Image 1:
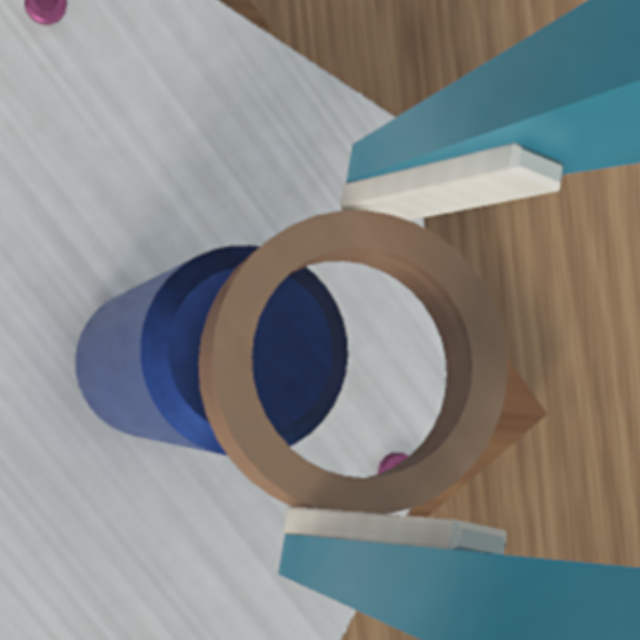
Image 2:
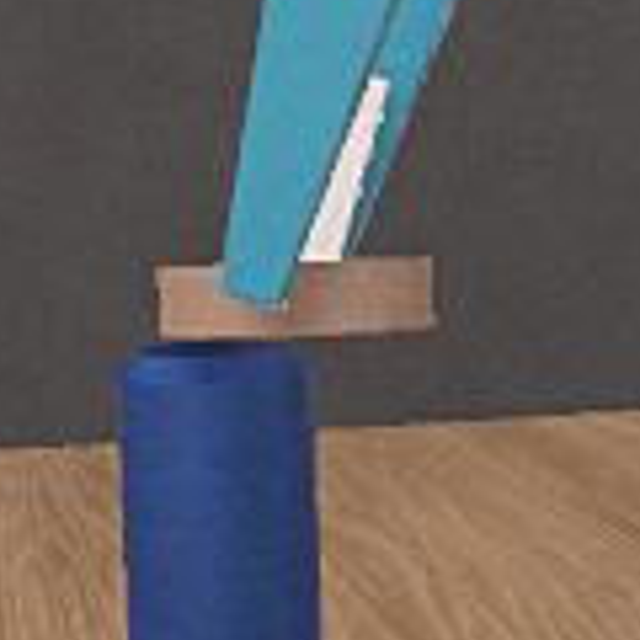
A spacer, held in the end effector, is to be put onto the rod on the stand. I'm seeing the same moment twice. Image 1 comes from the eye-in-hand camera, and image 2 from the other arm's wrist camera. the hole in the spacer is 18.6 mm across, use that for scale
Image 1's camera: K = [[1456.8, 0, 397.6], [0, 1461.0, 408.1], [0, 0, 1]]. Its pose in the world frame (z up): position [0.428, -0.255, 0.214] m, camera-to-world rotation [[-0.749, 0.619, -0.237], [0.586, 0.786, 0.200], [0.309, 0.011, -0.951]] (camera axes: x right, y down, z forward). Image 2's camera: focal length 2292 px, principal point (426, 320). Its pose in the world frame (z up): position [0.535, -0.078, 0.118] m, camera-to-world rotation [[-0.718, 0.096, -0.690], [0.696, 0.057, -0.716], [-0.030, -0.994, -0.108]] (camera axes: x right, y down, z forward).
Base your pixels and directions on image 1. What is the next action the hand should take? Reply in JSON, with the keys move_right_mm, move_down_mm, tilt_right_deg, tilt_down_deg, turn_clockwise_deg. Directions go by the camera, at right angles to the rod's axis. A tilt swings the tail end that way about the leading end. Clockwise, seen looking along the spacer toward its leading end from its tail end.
{"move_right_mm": -7.6, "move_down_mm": -1.6, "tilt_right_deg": 0, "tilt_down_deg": 5, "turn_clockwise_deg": 0}
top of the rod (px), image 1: (251, 350)
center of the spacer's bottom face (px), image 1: (343, 370)
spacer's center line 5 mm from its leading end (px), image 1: (359, 363)
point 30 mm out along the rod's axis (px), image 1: (351, 338)
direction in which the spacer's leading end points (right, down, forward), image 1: [-0.31, 0.08, 0.95]
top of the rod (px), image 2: (214, 348)
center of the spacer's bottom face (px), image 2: (297, 333)
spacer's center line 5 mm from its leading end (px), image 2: (295, 278)
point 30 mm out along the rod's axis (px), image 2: (200, 17)
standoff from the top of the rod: 1 mm
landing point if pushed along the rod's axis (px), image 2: (298, 347)
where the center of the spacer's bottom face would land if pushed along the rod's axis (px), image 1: (339, 370)
